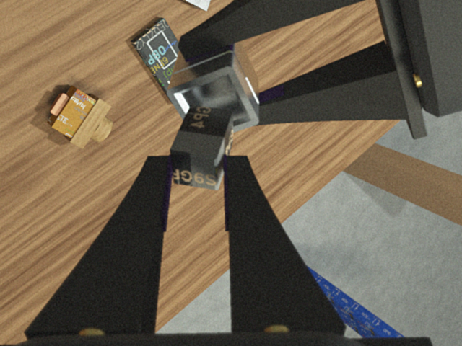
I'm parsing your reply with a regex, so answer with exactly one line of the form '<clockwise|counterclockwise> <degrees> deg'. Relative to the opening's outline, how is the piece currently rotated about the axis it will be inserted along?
clockwise 25.4 deg

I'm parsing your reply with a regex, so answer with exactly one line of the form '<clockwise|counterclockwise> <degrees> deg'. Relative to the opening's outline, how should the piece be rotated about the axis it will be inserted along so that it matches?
counterclockwise 25.4 deg

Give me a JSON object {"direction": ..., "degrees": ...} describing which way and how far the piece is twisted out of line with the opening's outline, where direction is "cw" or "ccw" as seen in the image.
{"direction": "cw", "degrees": 25.4}

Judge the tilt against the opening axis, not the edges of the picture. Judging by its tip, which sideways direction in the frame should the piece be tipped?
Left

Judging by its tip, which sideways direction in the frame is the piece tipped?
Right

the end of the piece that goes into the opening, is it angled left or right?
right

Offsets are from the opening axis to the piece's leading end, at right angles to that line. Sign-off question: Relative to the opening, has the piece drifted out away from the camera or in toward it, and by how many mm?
Out away from the camera, 3.5 mm

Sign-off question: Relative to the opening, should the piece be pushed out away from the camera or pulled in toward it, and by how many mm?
In toward the camera, 3.5 mm

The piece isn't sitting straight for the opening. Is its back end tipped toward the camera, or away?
Away

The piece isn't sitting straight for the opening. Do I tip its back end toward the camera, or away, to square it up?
Toward

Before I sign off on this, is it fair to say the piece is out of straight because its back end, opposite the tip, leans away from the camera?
Yes
